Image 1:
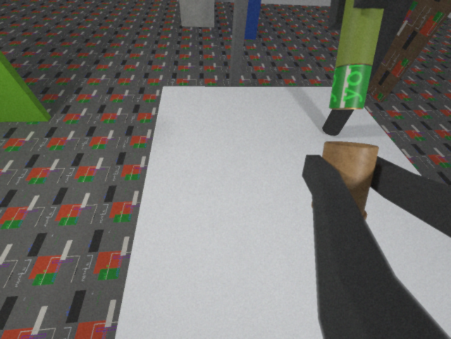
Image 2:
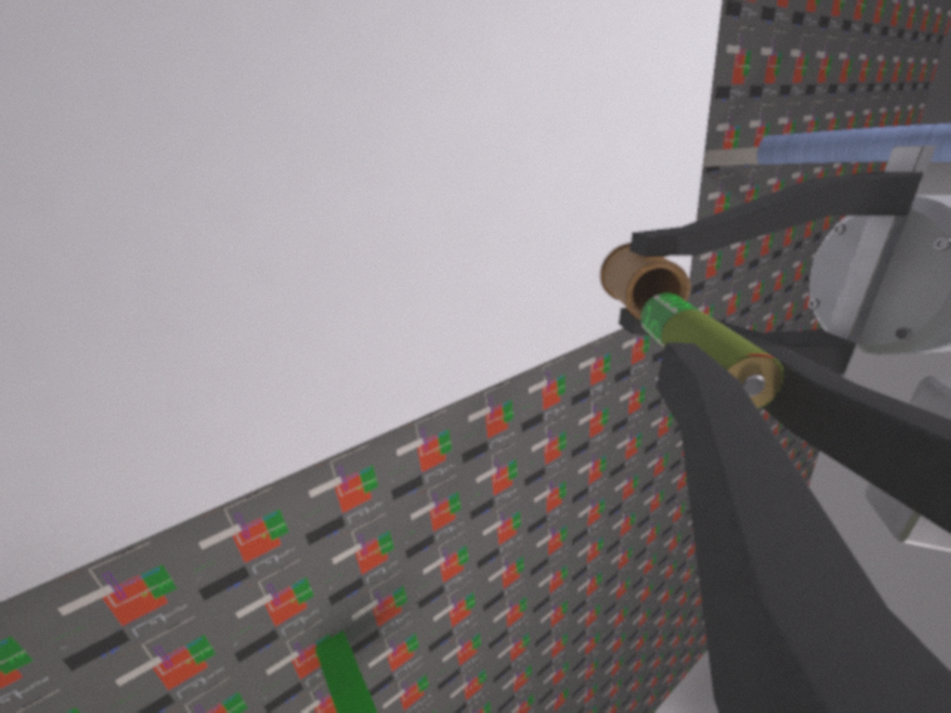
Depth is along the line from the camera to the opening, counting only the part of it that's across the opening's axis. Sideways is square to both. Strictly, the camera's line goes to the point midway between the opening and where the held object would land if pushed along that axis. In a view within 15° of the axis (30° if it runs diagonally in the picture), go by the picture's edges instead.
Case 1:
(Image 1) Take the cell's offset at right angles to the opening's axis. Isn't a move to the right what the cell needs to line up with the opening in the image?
Yes
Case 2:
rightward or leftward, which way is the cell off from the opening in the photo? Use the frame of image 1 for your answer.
leftward
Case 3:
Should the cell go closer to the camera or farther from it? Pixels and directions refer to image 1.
Closer
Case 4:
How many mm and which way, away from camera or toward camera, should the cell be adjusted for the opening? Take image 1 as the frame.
1.2 mm toward the camera.
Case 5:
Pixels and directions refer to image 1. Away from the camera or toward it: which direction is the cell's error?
Away from the camera.
